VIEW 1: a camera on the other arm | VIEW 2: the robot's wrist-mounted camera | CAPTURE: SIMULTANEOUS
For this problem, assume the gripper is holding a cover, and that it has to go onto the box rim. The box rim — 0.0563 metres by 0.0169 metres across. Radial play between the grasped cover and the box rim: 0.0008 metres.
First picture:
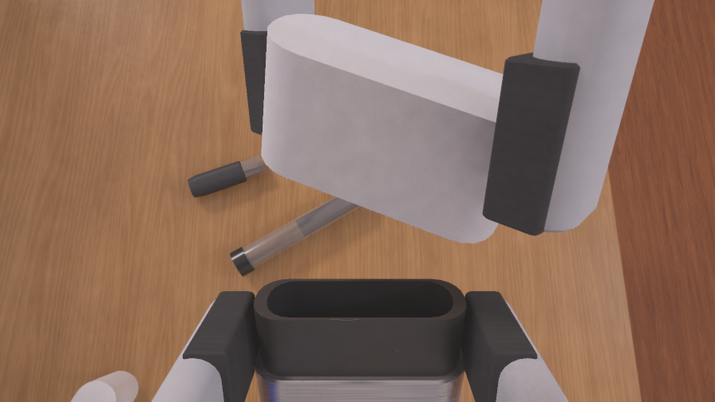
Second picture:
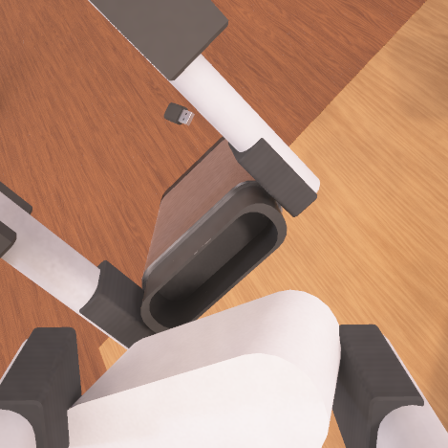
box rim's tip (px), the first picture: (359,298)
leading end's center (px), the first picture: (377,180)
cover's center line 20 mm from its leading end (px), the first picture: (397,114)
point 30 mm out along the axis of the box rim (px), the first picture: (359,197)
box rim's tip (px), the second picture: (212,272)
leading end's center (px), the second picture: (225,355)
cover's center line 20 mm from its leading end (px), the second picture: (198,399)
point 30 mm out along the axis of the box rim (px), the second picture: (215,322)
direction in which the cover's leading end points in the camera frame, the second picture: [0.33, -0.20, 0.92]
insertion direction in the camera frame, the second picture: [-0.02, -0.29, 0.96]
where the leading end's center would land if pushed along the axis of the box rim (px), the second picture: (220,298)
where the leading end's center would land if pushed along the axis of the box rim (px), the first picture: (375,279)
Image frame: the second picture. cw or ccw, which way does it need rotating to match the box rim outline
ccw
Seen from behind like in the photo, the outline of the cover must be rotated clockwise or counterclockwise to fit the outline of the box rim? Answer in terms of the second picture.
counterclockwise
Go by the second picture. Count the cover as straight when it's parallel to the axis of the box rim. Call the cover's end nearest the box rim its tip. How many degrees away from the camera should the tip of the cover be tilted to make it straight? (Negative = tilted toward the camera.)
-6°
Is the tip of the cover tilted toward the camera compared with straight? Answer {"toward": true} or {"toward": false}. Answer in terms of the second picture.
{"toward": false}
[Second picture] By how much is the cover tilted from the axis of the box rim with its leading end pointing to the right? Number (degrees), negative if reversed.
+20
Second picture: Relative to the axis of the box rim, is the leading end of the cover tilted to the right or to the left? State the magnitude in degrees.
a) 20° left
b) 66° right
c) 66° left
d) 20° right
d
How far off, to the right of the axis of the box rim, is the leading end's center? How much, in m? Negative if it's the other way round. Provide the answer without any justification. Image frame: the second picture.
+0.0019
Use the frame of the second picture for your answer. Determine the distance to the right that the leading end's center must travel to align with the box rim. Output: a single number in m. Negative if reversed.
-0.0019
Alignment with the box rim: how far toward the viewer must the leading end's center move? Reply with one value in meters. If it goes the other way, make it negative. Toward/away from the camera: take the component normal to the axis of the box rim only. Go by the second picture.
+0.0093
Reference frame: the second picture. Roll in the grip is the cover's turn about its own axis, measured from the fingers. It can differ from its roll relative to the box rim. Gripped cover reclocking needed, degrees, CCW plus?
-27°
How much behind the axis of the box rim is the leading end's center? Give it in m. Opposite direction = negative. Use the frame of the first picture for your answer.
+0.0085
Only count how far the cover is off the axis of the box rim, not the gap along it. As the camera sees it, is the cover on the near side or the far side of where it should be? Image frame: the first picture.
the far side
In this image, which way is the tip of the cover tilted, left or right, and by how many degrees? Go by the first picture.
Left, 12 degrees
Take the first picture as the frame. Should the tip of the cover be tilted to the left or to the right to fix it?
The tip should be tilted to the right.
